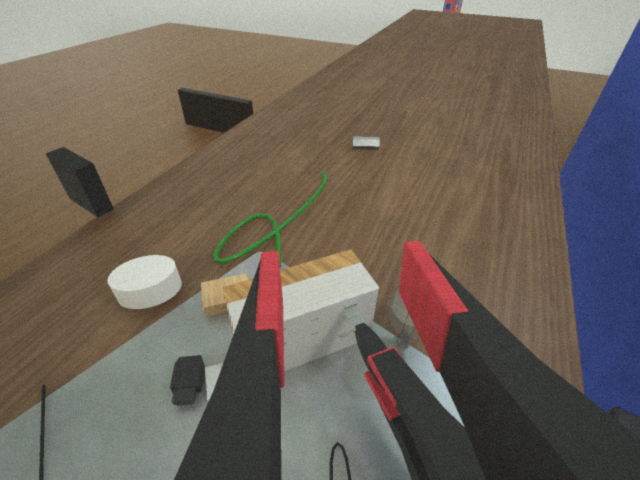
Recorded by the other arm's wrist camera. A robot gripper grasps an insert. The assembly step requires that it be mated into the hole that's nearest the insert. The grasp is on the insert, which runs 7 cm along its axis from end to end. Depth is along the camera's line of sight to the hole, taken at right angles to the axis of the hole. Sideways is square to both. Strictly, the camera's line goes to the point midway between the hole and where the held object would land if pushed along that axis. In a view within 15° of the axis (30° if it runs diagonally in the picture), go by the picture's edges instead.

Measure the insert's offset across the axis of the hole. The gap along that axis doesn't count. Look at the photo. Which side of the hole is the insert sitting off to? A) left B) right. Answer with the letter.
A

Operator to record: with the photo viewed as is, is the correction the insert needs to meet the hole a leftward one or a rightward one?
Rightward

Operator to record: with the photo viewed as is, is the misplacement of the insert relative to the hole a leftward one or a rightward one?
Leftward
